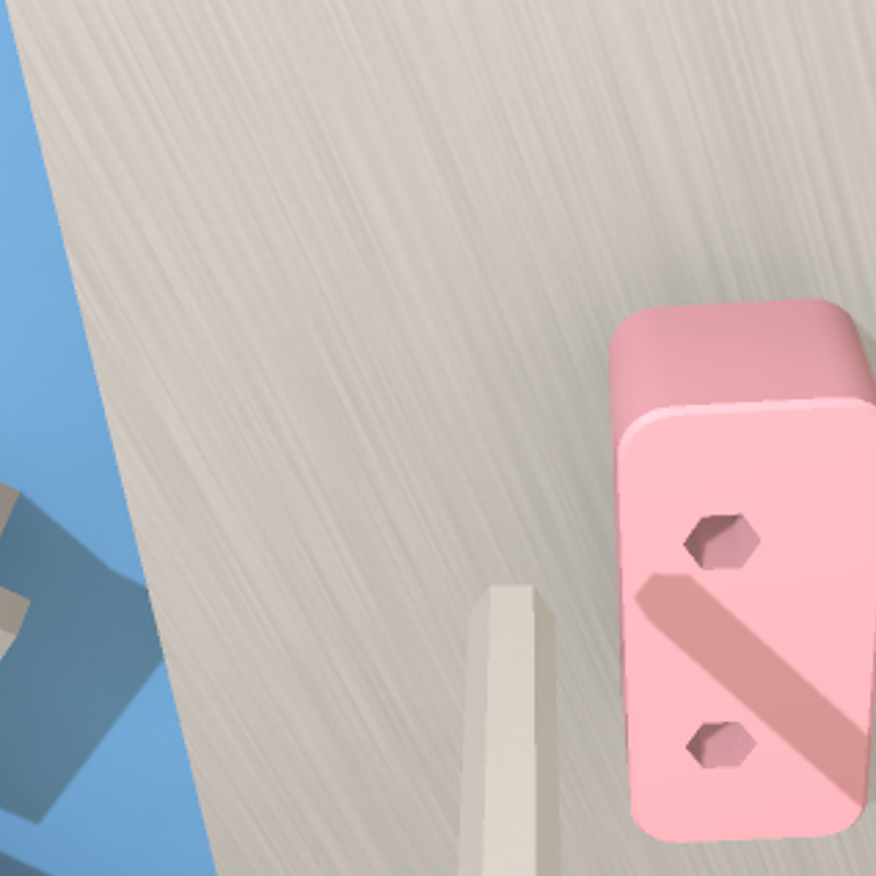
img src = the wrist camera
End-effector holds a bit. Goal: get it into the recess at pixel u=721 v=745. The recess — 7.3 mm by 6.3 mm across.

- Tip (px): (511, 611)
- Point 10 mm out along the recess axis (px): (732, 822)
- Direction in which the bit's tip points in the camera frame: [0.01, -0.52, 0.85]
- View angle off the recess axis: 45.7 degrees
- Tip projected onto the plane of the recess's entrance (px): (512, 457)
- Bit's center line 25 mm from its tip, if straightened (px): (510, 867)
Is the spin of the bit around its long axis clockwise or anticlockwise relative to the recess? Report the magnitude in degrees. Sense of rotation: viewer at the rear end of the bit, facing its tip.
Clockwise, 4.1 degrees
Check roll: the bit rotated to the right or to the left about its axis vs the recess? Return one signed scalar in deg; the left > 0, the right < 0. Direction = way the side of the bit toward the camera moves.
-4.1
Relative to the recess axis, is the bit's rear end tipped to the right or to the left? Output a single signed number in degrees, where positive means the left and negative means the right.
0.1
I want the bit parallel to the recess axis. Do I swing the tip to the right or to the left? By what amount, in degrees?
Left, 0.1 degrees
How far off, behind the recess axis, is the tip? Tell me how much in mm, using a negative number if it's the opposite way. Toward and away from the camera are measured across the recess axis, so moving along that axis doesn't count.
-37.2
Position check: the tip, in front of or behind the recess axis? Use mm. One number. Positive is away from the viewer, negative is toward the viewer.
-37.2
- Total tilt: 0.5 degrees
